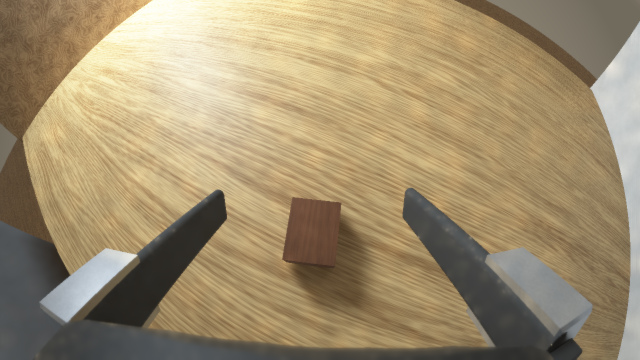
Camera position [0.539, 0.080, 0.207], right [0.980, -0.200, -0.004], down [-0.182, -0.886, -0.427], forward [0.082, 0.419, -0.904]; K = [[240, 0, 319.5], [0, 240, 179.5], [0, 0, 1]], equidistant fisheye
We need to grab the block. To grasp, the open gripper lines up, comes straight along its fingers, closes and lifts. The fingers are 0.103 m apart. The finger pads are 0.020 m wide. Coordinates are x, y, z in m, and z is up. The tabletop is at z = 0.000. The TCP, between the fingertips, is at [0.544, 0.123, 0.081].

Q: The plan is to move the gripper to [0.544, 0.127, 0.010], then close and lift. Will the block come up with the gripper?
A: Yes.

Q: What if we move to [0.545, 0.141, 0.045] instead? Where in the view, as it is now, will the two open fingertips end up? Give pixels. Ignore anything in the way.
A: [242, 199] and [381, 198]

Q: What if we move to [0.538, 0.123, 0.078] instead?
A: [218, 209] and [392, 208]

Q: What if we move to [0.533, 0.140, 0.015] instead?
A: [239, 215] and [360, 215]

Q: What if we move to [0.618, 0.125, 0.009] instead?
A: [340, 215] and [447, 211]
